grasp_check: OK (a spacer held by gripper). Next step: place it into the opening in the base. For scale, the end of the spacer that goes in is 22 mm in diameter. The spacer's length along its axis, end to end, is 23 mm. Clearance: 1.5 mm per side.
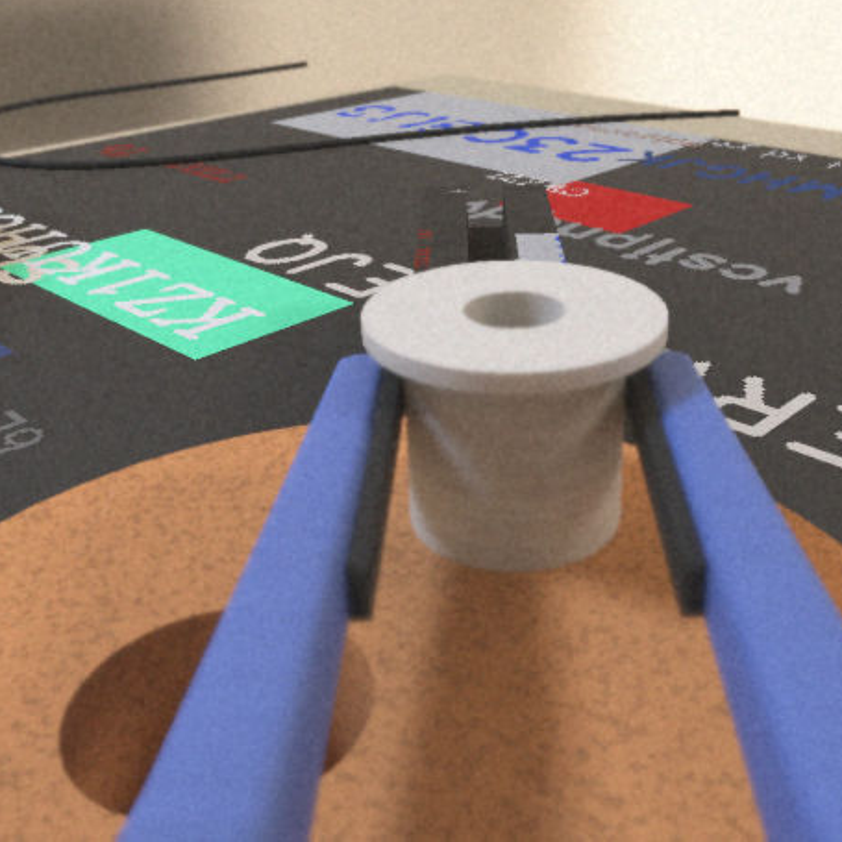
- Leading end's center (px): (515, 510)
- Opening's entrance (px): (221, 702)
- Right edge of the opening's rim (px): (374, 687)
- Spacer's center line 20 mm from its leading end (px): (514, 335)
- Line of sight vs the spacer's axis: 58.2°
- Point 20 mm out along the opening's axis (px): (192, 487)
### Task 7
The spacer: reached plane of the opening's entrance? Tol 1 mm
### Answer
Yes
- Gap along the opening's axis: 0.1 mm
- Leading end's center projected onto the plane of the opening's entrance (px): (515, 512)
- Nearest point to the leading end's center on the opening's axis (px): (220, 700)
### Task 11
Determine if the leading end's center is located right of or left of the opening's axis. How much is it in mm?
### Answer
Right, 27.7 mm
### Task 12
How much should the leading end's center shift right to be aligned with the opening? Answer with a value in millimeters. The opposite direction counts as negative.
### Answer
-27.7
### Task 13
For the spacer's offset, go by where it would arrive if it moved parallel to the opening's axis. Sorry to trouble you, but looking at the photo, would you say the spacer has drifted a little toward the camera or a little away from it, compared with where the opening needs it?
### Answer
away
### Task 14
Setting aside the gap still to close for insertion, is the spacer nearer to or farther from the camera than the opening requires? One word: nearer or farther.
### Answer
farther
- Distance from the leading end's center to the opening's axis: 37.4 mm
